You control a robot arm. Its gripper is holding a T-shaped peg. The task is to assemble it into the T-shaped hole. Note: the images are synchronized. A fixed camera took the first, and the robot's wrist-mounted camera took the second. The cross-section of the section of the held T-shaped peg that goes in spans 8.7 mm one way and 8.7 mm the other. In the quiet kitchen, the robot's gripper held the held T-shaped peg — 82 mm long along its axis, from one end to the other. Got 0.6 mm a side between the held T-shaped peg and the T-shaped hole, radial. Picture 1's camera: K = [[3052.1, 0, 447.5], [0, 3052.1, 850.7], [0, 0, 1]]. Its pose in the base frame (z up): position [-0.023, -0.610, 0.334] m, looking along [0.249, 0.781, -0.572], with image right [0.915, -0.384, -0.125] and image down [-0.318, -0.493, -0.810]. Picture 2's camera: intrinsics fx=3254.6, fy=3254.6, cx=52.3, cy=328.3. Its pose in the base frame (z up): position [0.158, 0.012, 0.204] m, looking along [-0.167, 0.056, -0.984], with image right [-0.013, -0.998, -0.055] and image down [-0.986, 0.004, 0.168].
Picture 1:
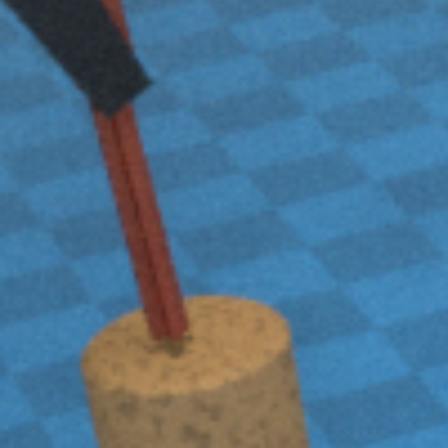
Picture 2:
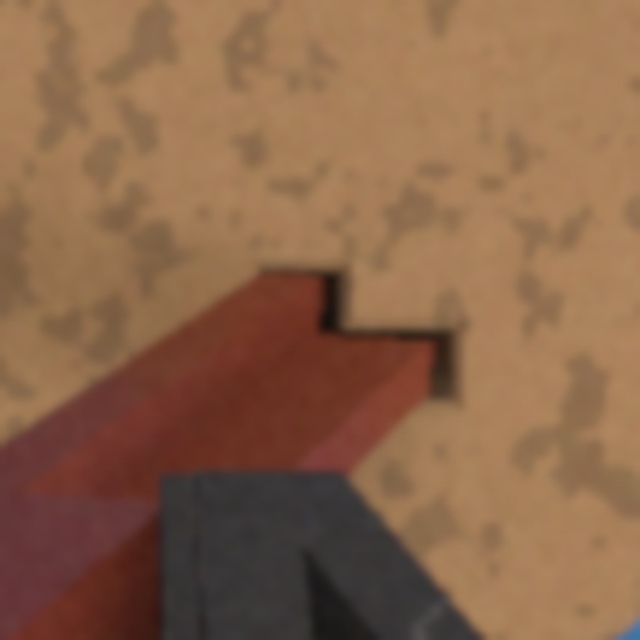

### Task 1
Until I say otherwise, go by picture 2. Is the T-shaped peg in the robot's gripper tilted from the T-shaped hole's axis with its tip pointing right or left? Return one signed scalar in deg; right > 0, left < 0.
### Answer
13.8

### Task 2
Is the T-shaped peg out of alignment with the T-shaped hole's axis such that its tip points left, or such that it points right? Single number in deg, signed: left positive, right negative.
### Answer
-13.8

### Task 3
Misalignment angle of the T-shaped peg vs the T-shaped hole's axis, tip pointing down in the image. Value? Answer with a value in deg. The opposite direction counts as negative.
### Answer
-0.6

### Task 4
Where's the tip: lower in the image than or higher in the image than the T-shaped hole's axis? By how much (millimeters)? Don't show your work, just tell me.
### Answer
Higher, 0.7 mm
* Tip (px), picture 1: x=174, y=337
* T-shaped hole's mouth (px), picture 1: x=174, y=347
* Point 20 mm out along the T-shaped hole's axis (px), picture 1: x=158, y=265
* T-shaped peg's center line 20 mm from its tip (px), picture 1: x=151, y=250
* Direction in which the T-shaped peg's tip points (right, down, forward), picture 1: [0.22, 0.90, 0.37]
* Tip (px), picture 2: x=345, y=360
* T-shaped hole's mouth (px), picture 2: x=357, y=366
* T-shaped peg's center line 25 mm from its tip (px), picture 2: x=225, y=464
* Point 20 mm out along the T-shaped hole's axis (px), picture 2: x=373, y=446
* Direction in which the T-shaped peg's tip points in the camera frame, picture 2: [0.29, -0.17, 0.94]
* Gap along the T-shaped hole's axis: 2.1 mm
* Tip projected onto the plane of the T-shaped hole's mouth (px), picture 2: x=344, y=353
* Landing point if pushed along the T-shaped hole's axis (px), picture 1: x=176, y=345

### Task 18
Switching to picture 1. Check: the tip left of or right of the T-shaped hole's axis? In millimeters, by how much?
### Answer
Right, 0.5 mm
